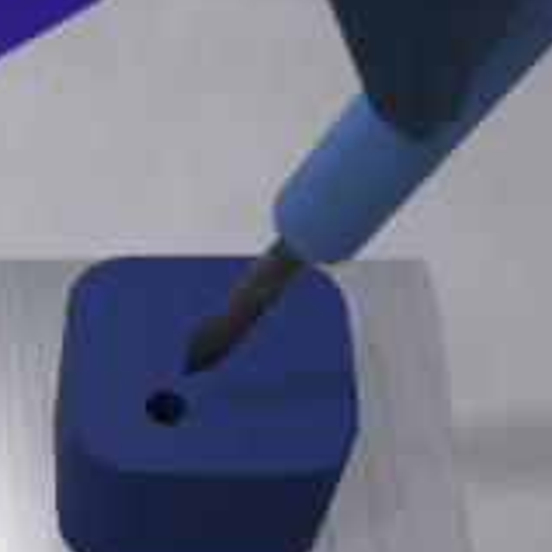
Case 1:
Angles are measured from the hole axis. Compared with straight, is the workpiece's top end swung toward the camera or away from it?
The top end is swung toward the camera.

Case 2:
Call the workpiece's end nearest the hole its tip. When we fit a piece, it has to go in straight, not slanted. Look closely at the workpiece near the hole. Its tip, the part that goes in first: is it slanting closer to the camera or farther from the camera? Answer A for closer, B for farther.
B

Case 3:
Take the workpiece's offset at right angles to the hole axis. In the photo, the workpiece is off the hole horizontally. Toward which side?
The right side

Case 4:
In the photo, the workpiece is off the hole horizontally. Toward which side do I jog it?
The left side

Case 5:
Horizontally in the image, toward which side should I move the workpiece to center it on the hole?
The left.

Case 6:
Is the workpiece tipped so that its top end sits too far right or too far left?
right
